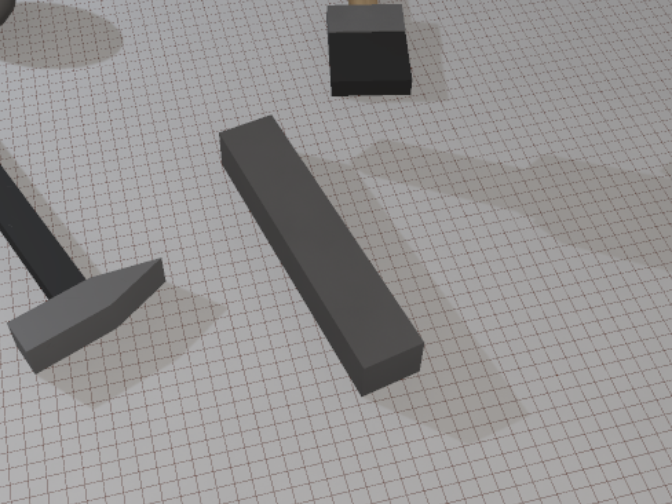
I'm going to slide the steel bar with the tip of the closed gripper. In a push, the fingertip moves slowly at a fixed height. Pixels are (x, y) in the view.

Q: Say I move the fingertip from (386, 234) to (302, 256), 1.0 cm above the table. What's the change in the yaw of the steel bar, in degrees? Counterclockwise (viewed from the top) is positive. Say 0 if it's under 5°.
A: -19
